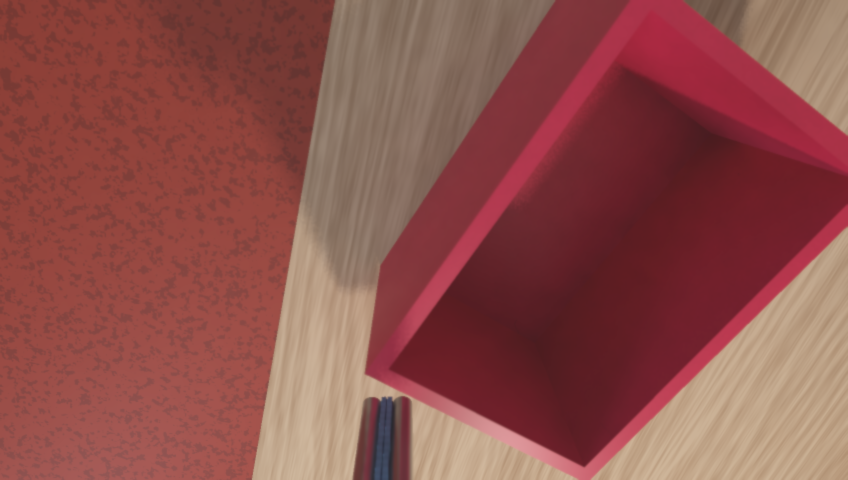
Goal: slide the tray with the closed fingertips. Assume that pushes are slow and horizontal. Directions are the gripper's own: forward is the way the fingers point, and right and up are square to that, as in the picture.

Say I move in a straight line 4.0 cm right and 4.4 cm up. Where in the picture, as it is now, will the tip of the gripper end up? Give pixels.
[535, 289]

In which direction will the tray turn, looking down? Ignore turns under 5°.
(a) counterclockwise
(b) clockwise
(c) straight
c

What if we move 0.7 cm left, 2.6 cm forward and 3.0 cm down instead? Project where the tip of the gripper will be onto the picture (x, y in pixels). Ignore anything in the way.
[377, 436]

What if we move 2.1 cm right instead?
[458, 422]
